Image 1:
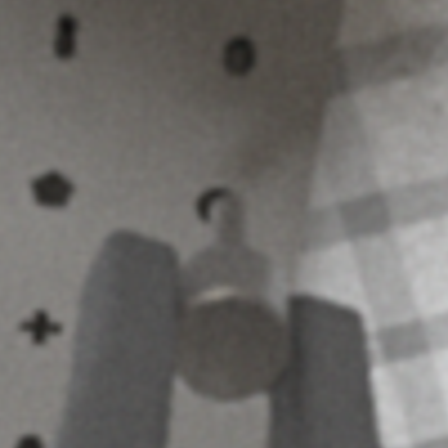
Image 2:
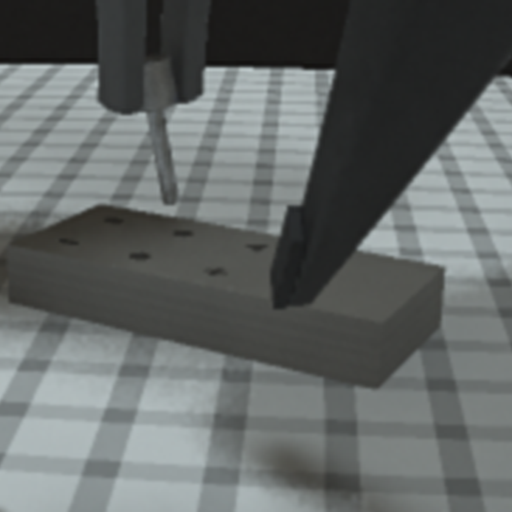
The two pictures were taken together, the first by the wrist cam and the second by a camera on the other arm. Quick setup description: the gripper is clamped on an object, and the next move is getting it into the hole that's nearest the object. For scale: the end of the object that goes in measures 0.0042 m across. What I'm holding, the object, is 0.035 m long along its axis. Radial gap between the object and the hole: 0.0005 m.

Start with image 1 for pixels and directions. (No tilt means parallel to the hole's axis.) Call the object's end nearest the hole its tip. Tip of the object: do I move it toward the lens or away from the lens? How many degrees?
Toward the lens, 10.2°

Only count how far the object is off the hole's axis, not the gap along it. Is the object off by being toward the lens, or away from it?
Toward the lens, 3.4 mm.

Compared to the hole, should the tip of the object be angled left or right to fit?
Left.

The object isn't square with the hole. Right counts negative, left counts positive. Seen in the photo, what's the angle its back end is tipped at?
1.5°

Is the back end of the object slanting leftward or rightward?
It slants leftward.

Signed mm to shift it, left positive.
1.4 mm

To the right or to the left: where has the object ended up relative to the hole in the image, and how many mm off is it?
To the right, 1.4 mm
